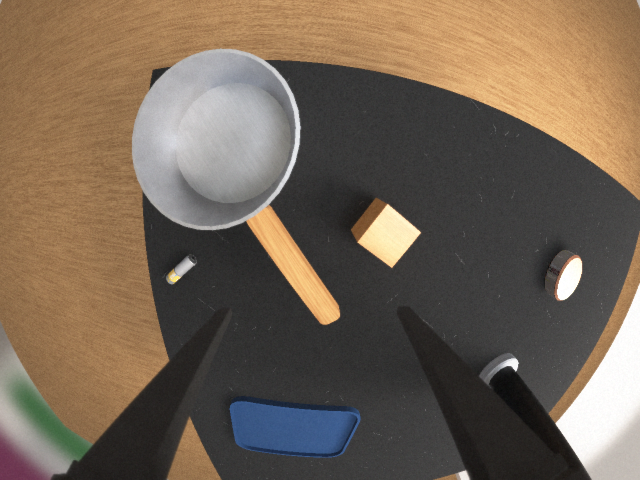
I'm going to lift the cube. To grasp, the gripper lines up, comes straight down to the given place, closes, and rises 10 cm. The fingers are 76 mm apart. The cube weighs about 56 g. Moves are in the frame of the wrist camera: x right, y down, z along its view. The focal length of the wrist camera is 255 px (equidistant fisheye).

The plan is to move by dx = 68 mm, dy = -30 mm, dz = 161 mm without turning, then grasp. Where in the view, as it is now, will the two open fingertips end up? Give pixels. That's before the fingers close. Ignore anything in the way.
[345, 242] and [412, 242]

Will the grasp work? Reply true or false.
false

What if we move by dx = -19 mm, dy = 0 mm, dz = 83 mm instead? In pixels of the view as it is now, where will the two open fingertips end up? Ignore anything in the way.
[244, 281] and [341, 281]

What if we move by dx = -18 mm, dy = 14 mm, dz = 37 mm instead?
[226, 314] and [349, 316]
